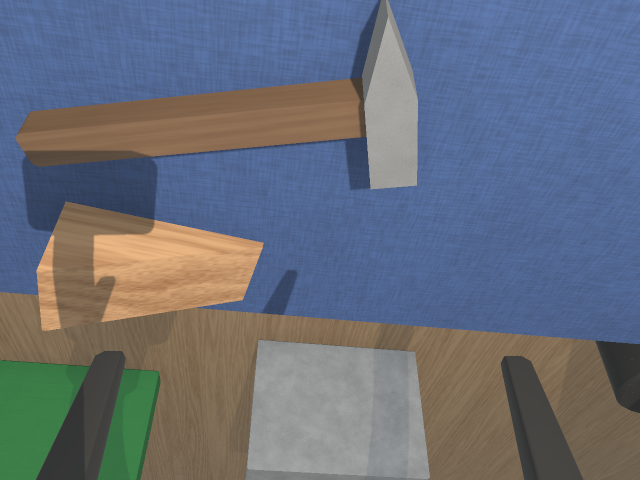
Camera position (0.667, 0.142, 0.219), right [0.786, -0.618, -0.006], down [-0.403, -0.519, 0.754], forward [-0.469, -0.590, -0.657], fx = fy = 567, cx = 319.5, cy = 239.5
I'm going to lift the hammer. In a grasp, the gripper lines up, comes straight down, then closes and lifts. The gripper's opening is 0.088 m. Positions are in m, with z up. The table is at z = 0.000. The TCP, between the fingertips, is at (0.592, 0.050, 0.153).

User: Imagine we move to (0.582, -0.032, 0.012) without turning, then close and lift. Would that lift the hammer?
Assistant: No.
